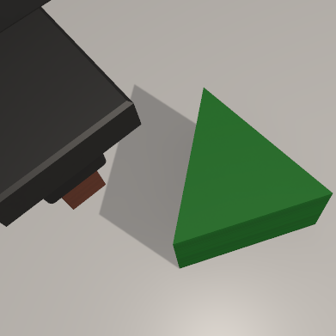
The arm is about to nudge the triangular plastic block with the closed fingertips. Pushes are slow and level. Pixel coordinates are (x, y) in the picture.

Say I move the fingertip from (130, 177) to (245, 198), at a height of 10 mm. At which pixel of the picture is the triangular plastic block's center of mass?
(234, 188)

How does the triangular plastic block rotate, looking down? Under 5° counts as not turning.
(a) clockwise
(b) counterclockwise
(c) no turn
c
